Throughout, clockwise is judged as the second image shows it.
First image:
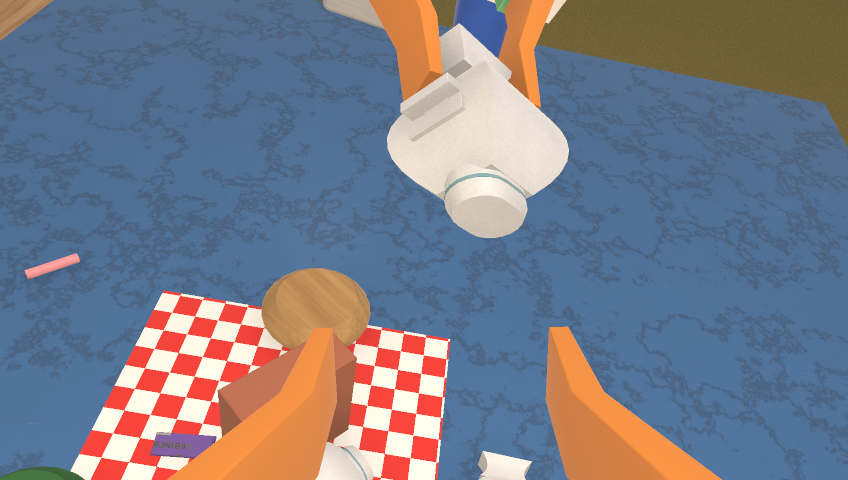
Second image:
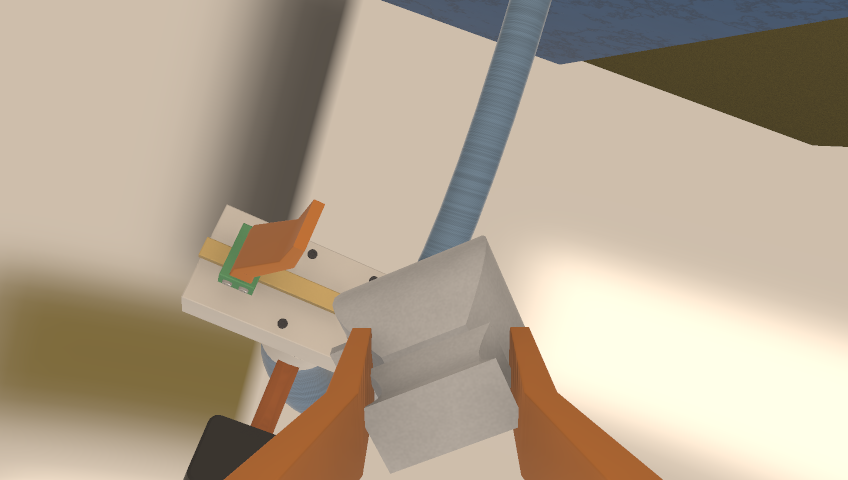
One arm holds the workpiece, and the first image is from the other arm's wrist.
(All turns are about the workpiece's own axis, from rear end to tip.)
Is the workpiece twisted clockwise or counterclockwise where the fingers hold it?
counterclockwise
